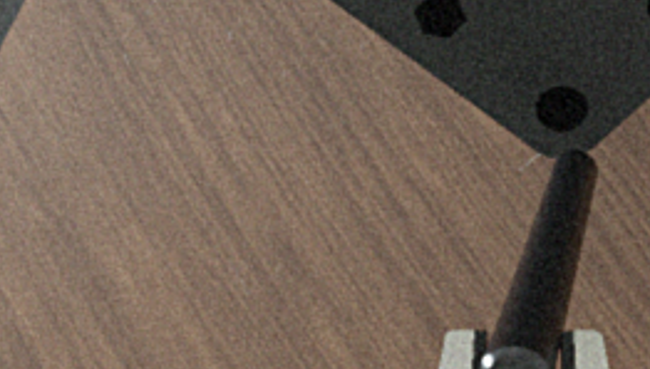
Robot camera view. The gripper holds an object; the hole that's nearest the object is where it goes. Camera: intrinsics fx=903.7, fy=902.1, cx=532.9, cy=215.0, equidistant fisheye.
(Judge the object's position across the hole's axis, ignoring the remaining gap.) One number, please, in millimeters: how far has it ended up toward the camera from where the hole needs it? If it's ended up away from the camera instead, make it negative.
-8.4 mm

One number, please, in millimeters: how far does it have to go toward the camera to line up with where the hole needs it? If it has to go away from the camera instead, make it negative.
+8.4 mm

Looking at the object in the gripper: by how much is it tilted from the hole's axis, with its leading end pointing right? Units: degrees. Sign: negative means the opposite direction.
7

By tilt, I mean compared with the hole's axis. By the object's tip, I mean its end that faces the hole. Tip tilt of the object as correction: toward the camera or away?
As correction, the tip should be tilted 15° toward the camera.

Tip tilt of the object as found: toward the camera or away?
As found, the tip is tilted 15° away from the camera.
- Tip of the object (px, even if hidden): (575, 170)
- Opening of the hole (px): (562, 109)
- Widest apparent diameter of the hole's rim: 54 px
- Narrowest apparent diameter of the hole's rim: 46 px
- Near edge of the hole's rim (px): (560, 85)
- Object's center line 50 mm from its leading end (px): (543, 282)
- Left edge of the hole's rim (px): (535, 111)
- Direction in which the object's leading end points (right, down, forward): [0.14, -0.38, 0.91]
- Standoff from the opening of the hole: 10.0 mm
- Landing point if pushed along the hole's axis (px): (573, 142)
